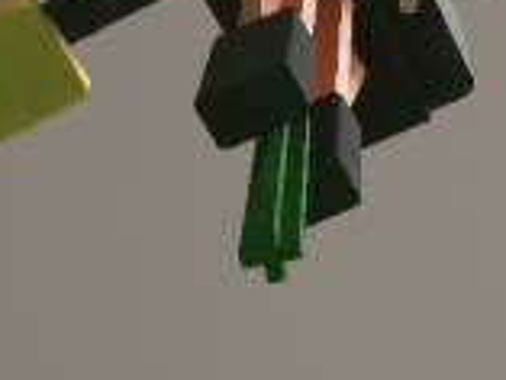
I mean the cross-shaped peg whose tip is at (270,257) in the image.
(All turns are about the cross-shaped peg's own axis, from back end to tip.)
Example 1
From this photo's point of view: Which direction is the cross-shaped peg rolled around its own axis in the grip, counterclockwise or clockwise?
clockwise
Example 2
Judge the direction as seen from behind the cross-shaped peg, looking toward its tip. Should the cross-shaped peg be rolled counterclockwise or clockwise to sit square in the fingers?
clockwise
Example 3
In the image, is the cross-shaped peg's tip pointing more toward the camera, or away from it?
toward
